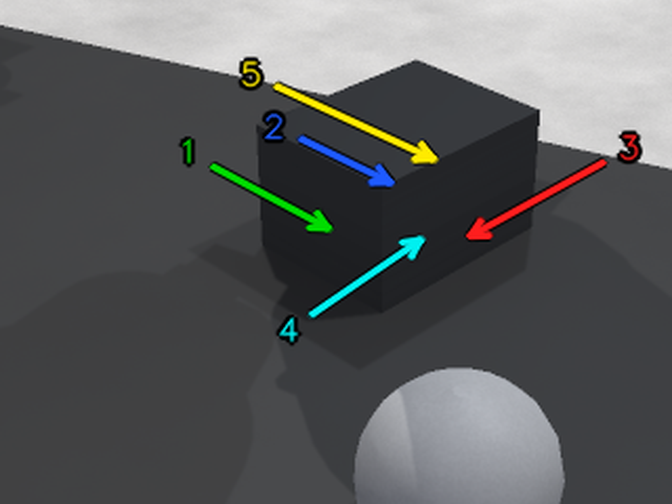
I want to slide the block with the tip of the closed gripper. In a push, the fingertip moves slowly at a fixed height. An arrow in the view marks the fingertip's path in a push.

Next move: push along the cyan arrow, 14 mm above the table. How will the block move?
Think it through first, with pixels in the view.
The push goes from [312, 314] to [420, 239].
In the view, it goes mostly right.
The center of mass is at [400, 178]. Projected to the push's height, it's at [399, 193].
The push's line passes below the center of mass.
Pushing right, below the center of mass, turns it counterclockwise.
Answer: It slides, and turns counterclockwise by about 25° (seen from above).
